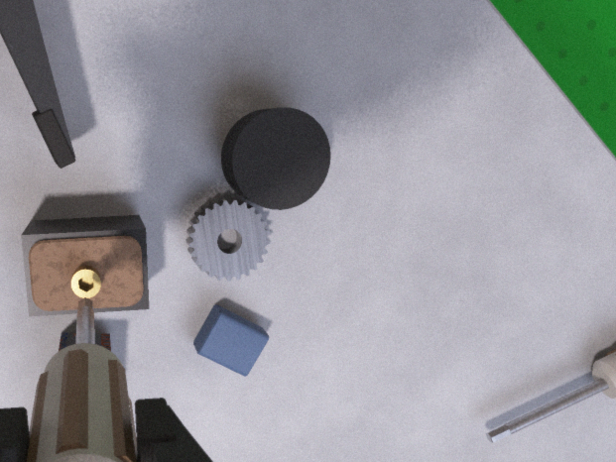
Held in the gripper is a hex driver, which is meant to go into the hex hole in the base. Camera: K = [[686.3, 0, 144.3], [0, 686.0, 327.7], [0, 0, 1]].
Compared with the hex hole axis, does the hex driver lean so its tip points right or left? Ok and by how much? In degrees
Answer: 0°

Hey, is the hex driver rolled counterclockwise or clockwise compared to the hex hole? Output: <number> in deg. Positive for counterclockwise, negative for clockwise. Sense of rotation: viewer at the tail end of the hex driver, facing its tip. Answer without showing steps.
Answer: 0

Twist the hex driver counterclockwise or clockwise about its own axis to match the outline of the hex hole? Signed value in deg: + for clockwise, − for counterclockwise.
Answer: 0

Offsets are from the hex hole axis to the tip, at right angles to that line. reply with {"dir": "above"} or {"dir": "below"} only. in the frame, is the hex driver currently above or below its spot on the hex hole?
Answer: {"dir": "below"}

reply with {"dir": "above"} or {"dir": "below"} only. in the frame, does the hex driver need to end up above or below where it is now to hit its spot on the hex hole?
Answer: {"dir": "above"}

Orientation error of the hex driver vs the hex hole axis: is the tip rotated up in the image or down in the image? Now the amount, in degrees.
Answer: up, 4°

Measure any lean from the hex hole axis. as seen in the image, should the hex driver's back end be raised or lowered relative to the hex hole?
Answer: it should be raised.

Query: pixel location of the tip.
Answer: (85, 304)

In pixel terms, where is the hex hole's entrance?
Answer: (86, 283)

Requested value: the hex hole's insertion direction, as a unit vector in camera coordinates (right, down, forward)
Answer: [-0.07, -0.29, 0.96]

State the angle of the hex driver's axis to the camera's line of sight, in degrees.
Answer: 19°

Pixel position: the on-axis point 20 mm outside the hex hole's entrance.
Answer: (85, 296)

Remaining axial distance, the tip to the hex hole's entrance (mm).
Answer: Unclear when looking along the axis: probably 6 to 33 mm. A look from the side would settle it.

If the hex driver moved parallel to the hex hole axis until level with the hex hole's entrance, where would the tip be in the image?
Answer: (86, 290)

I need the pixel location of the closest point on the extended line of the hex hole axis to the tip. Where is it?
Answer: (85, 297)

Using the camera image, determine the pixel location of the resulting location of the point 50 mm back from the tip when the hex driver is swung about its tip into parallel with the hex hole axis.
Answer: (83, 348)

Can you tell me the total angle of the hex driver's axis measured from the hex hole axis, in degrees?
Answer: 4°
